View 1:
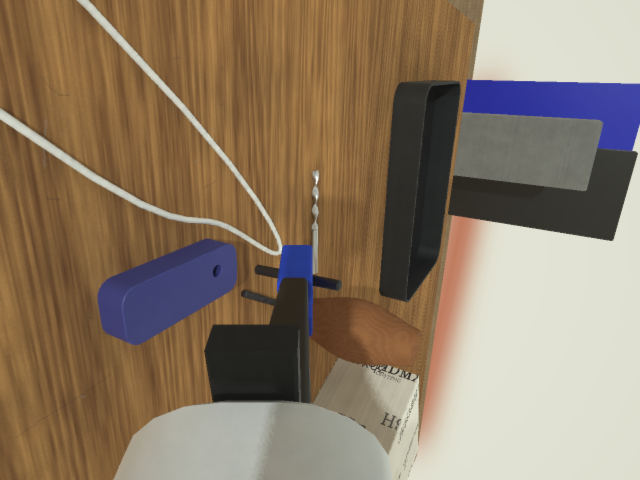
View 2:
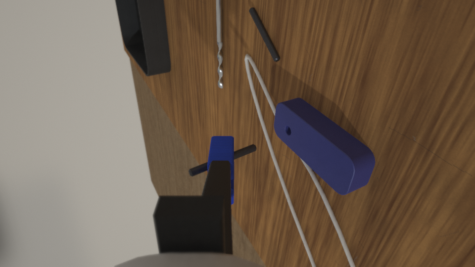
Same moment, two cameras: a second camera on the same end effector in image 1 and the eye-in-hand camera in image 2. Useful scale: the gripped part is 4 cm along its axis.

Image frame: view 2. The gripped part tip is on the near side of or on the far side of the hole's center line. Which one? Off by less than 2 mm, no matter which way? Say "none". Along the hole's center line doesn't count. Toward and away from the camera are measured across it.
Far side
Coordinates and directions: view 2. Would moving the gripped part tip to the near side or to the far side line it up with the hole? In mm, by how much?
Near side, 5 mm
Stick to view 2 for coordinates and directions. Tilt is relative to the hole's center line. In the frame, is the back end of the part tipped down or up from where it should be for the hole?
down
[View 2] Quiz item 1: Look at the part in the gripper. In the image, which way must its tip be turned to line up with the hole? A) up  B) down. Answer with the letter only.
B
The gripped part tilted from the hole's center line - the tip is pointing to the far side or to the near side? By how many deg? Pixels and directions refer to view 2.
Near side, 2°
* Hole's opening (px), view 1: (217, 271)
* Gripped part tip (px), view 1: (256, 269)
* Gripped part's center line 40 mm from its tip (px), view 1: (339, 285)
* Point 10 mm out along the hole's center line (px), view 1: (234, 275)
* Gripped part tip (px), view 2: (255, 147)
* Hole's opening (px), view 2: (287, 130)
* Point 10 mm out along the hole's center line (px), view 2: (273, 135)
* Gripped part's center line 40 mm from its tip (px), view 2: (190, 173)
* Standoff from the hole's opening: 21 mm
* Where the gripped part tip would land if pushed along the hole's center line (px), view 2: (285, 137)
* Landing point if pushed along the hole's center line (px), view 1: (218, 258)
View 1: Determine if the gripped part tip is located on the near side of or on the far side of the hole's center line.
Near side
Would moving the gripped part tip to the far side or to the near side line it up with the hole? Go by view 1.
Far side
